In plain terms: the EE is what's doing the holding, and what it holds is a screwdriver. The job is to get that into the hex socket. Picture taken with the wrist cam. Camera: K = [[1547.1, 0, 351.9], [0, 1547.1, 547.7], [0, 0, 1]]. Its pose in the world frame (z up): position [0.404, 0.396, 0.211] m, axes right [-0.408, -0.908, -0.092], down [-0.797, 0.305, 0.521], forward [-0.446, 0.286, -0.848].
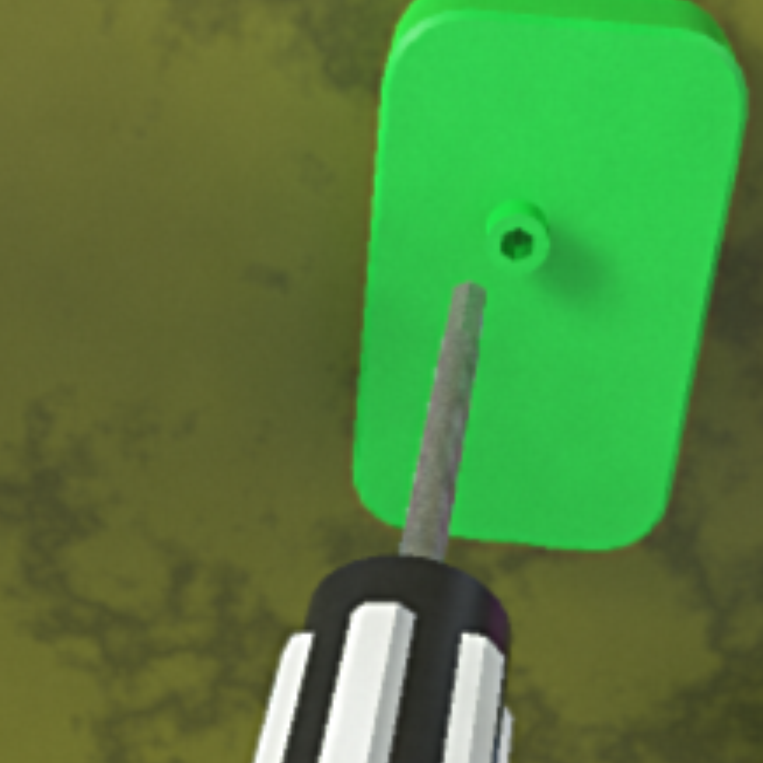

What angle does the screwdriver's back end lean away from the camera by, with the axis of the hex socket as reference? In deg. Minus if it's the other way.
12
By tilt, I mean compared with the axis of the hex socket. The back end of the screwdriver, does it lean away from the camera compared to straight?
Yes
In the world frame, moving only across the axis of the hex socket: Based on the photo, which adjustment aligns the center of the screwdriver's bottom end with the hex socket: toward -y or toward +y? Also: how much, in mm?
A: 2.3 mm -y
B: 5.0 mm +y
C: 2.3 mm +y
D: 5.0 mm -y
D
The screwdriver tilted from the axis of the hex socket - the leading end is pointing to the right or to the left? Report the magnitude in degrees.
right, 4 degrees
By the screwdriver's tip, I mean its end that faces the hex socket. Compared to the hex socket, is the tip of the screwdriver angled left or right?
Right.
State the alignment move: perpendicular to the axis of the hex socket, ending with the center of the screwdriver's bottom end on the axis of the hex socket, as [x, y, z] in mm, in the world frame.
[-2.2, -5.0, 0.0]
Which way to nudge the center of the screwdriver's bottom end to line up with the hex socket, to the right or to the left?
right
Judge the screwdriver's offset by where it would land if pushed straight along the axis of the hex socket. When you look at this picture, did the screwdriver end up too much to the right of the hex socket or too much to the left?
left
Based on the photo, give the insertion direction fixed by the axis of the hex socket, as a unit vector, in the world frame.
[0.00, 0.00, -1.00]
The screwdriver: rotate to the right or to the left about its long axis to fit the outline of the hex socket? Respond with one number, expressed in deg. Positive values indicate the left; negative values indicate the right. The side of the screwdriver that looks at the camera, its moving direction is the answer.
-4
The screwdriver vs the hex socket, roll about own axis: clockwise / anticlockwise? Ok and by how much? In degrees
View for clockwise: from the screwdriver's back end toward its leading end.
anticlockwise, 4 degrees
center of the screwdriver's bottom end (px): (470, 295)
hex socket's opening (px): (517, 244)
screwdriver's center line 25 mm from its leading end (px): (445, 429)
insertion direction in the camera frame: [0.09, -0.52, 0.85]
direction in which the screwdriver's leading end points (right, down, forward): [0.16, -0.68, 0.71]
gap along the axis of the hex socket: 16.9 mm
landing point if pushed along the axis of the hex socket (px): (473, 243)
